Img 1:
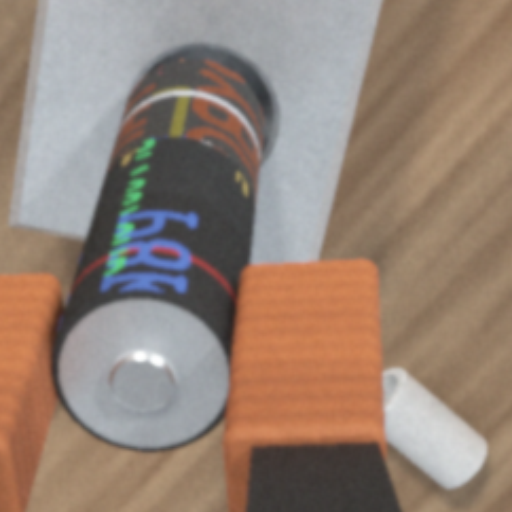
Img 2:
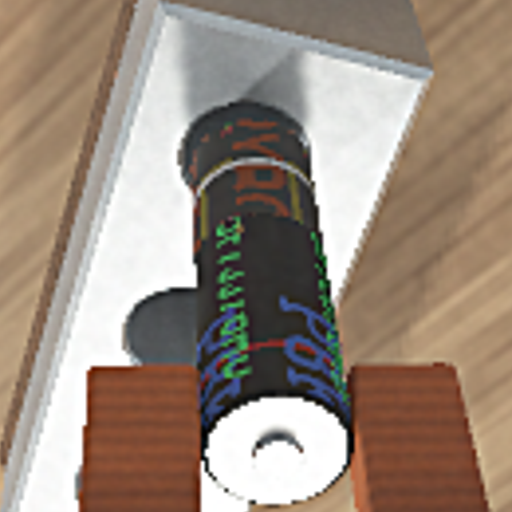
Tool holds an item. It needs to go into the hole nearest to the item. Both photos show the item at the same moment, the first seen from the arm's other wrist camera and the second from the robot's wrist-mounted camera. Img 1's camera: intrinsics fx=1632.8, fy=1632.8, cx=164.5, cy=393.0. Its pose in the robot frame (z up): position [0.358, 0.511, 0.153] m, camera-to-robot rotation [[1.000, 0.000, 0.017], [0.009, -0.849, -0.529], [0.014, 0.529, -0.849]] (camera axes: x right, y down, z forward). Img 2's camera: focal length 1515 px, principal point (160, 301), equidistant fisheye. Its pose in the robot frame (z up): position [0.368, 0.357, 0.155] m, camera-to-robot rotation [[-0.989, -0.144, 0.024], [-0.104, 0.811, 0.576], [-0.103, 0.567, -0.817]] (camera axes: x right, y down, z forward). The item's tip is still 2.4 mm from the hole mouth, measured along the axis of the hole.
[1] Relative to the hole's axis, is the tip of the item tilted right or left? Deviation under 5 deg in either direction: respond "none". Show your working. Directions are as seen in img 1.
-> Tip at (193, 125)
50 mm back along its center line: (143, 375)
If it were straight, that would be at (146, 372)
The difference has a component of 1.9 px left
At about 13.31 px/mm, that's 1.9 / 13.31 = 0.1 mm
Its rear end leans asin(0.1 / 50) = 0° that way
Final answer: none
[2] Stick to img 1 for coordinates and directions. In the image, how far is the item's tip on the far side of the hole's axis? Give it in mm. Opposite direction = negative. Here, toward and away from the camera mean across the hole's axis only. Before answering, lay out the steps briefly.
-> Img 1: tip at (193, 125), hole at (202, 118)
Img 2: tip at (251, 170), hole at (244, 157)
Let g be the gap along the axis, d the offset away from img 1's camera, and s the offset to the right in img 1
s ≈ -0.8 mm
In img 1 it looks 0.8 mm out along the axis: 0.37 g + 0.93 d + 0.01 s = 0.8
In img 2 it looks 1.5 mm out along the axis: 0.51 g - 0.8 d - 0.3 s = 1.5
Solving: g = 2.4 mm, d = -0.1 mm
Final answer: -0.1
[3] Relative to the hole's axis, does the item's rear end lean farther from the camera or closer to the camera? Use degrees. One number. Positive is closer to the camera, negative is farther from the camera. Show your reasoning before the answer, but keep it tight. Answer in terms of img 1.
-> If it were straight, the item would be seen about 22° from end-on
It's seen about 22° from end-on
Its rear end leans 22 - 22 = 0°
Final answer: 0
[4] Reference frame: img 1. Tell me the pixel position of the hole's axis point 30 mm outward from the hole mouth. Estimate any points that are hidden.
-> (179, 246)
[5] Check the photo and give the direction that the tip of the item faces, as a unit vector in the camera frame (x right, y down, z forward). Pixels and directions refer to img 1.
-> [0.09, -0.52, 0.85]
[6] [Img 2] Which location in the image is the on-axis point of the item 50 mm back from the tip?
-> (277, 452)
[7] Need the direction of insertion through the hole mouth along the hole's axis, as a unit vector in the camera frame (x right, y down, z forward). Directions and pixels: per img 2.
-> [0.00, -0.59, 0.81]
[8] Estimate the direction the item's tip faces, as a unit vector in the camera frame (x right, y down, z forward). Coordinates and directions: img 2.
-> [0.00, -0.59, 0.81]
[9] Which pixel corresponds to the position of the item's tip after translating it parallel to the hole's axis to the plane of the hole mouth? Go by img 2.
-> (250, 160)
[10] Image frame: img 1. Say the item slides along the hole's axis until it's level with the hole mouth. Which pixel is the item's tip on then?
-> (195, 116)
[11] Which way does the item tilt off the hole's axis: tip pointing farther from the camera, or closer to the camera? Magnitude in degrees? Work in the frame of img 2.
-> 0 deg
